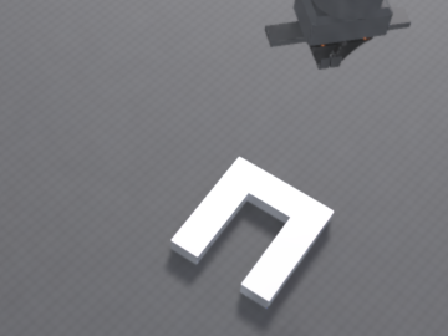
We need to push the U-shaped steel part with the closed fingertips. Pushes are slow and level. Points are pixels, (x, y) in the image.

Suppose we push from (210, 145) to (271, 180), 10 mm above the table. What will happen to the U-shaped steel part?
It slides, and turns clockwise by about 25° (seen from above).
